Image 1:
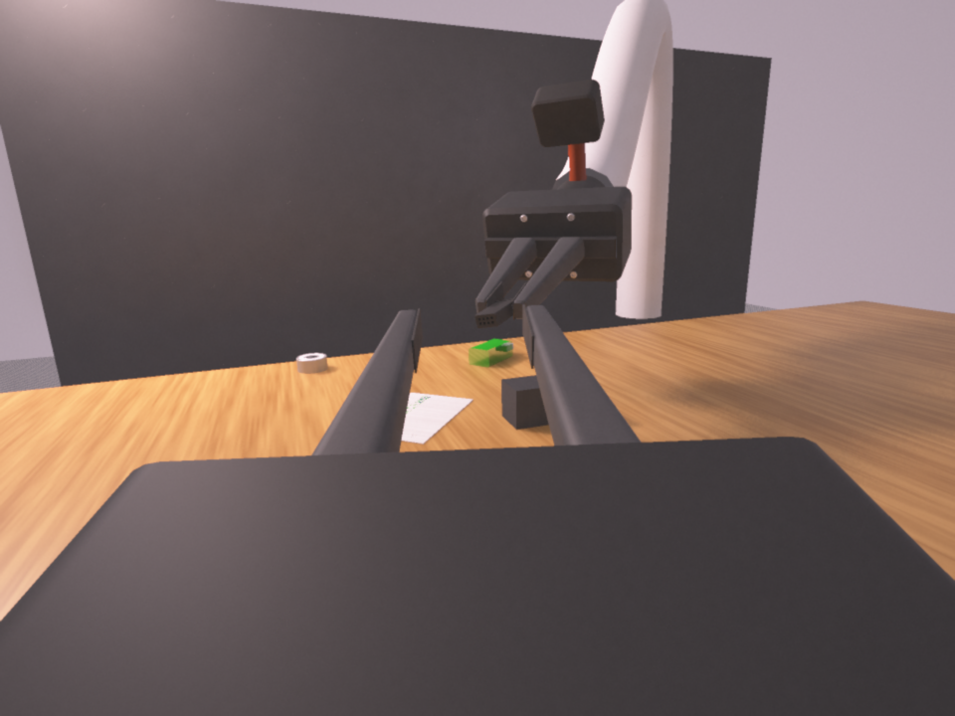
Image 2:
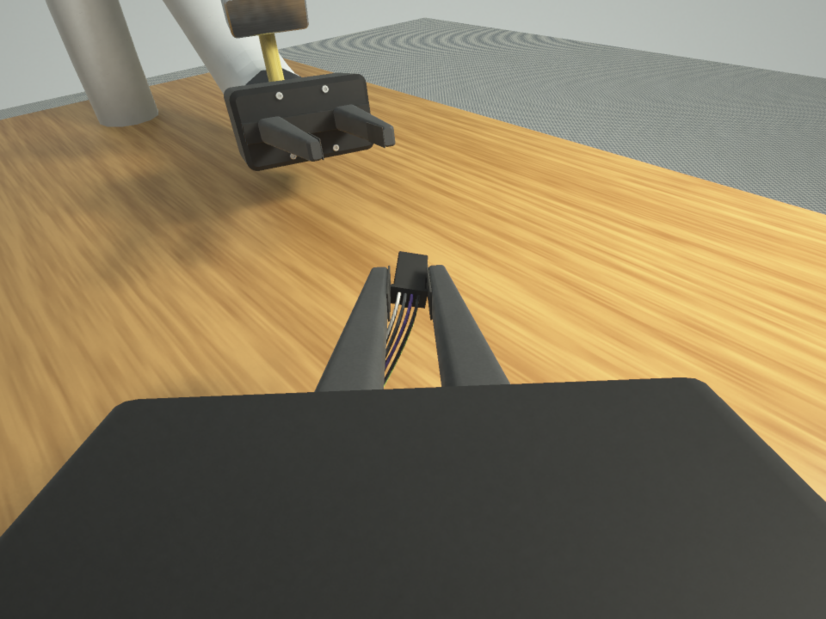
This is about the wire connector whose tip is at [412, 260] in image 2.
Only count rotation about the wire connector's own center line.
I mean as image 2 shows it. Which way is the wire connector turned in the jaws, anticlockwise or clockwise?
clockwise
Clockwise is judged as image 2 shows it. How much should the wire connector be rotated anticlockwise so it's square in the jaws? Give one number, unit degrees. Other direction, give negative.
10
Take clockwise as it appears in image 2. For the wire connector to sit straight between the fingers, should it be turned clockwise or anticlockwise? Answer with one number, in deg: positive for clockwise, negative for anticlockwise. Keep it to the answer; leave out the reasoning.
-10
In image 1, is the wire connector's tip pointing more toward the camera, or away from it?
toward
